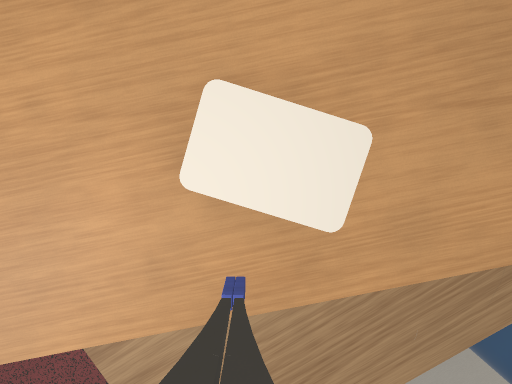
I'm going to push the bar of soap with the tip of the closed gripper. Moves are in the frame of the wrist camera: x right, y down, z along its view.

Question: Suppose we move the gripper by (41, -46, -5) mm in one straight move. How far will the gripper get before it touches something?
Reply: About 43 mm
